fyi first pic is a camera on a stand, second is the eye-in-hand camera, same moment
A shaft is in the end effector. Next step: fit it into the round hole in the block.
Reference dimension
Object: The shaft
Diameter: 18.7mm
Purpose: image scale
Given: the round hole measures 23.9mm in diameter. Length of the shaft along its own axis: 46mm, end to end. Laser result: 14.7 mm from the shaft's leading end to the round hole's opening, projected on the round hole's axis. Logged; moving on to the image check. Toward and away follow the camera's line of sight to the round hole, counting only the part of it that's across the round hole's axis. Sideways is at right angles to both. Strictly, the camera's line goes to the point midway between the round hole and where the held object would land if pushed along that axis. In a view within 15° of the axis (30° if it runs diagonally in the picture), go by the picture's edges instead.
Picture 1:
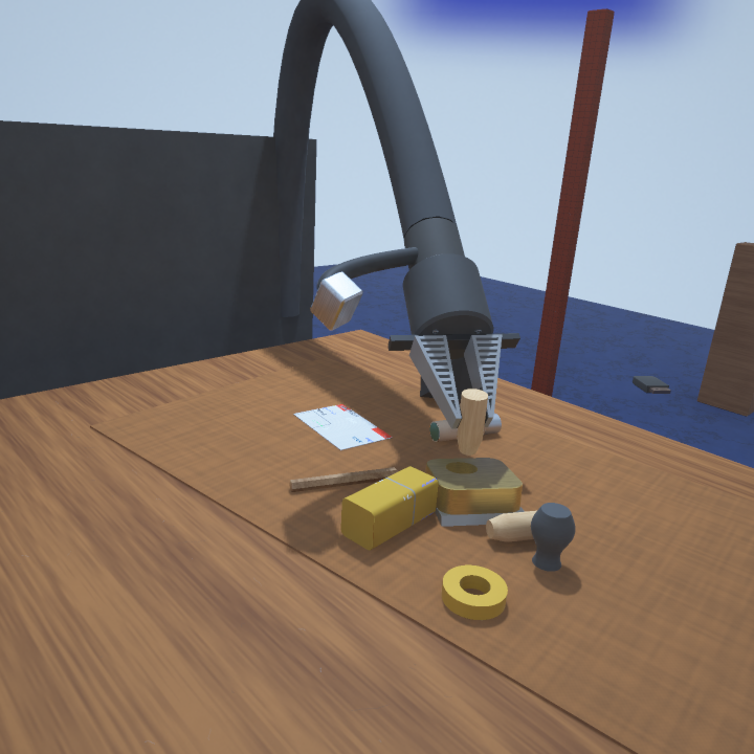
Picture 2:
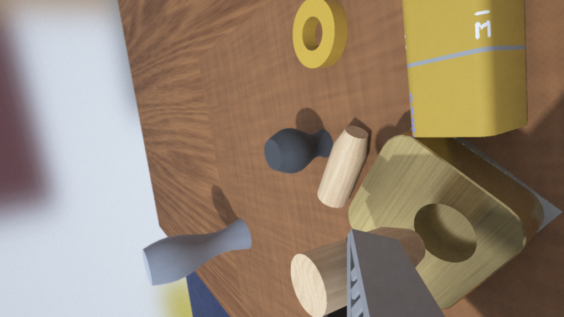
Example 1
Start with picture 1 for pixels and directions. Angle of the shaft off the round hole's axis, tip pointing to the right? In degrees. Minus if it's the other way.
-2

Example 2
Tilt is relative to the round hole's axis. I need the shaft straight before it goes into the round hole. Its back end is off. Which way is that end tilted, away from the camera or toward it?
Toward the camera.

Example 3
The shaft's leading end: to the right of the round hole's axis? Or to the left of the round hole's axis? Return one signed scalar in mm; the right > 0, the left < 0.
3.6

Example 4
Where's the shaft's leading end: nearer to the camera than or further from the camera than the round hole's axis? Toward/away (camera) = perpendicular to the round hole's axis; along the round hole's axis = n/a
nearer

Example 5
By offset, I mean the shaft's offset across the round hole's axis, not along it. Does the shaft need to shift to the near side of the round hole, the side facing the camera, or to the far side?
far
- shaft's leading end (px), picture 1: (467, 451)
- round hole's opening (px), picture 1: (461, 467)
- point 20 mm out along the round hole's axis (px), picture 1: (463, 442)
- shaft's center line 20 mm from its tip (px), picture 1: (470, 427)
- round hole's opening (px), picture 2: (443, 233)
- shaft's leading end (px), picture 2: (411, 245)
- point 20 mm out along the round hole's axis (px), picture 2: (415, 255)
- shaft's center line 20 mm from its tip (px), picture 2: (371, 260)
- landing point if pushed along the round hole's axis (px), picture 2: (431, 229)
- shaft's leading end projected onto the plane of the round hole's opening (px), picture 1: (466, 469)
